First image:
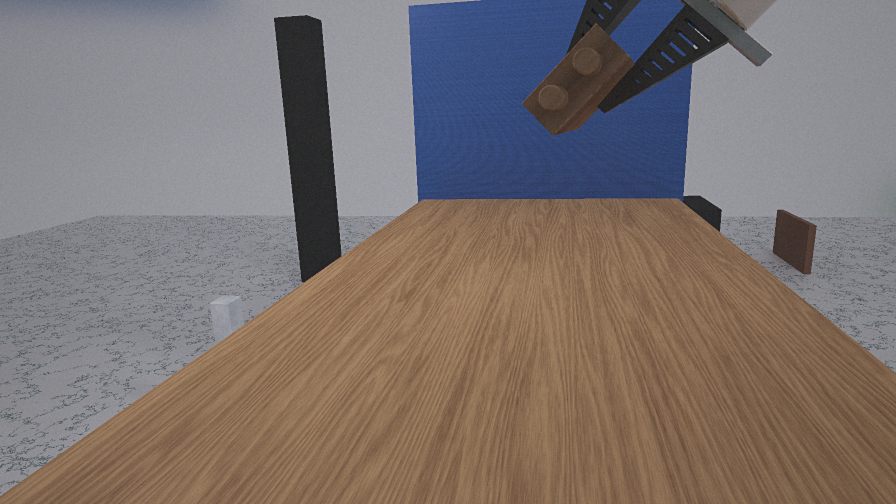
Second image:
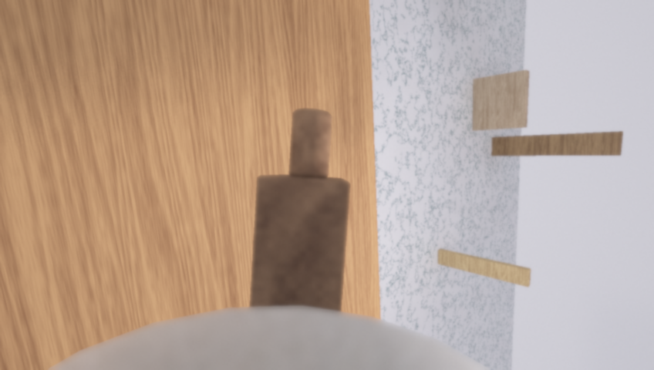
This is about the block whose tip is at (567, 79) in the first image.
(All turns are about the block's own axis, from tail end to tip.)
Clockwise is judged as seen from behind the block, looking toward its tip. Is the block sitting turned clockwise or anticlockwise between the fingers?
anticlockwise
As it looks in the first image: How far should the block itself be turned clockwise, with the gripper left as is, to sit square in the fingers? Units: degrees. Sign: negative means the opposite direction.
-3
